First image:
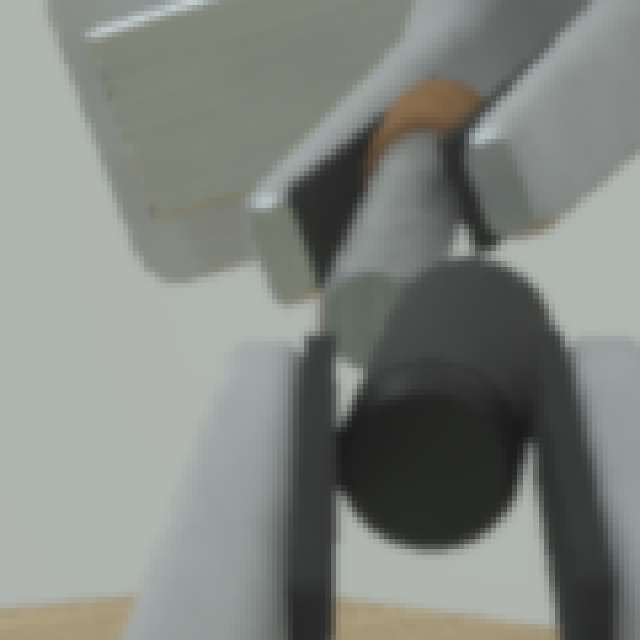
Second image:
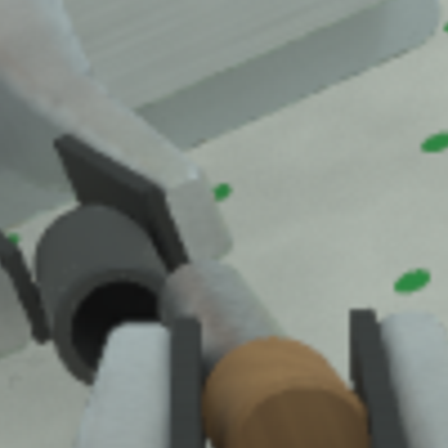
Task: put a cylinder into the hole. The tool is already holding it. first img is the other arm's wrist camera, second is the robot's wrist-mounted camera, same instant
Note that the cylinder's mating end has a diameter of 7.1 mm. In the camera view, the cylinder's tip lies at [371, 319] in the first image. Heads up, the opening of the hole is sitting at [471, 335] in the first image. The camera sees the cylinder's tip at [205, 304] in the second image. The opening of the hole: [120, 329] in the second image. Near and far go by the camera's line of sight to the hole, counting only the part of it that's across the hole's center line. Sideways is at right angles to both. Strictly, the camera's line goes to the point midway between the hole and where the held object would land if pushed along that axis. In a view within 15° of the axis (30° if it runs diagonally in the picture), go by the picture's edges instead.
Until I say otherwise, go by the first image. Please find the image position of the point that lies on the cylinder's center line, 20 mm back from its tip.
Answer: [405, 230]
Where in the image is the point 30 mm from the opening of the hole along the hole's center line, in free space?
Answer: [513, 216]
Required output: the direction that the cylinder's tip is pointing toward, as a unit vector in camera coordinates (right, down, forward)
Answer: [-0.07, 0.27, -0.96]
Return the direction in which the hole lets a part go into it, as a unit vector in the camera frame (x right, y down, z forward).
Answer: [-0.08, 0.24, -0.97]
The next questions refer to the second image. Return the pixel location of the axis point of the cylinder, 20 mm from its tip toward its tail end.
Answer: [241, 359]
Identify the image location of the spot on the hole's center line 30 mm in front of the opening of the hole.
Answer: [163, 435]
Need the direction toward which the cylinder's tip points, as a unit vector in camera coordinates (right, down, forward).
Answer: [-0.18, -0.14, 0.97]
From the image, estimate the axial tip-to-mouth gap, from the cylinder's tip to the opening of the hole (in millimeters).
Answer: 3
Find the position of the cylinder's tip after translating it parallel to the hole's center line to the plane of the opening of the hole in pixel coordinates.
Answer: [200, 295]
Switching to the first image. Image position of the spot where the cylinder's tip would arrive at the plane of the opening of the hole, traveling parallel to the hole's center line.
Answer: [365, 333]
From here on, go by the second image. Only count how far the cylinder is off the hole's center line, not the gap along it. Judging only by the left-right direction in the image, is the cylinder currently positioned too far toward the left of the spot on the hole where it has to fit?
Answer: No
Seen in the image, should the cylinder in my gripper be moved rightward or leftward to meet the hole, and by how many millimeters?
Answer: Leftward, 6 mm
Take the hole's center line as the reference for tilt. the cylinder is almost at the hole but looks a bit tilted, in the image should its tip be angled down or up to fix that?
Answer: its tip should be angled up.
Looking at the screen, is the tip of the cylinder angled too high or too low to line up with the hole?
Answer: Too low
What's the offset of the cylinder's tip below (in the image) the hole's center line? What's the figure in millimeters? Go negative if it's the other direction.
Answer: -2
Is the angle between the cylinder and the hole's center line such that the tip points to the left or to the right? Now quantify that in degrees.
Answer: 0°
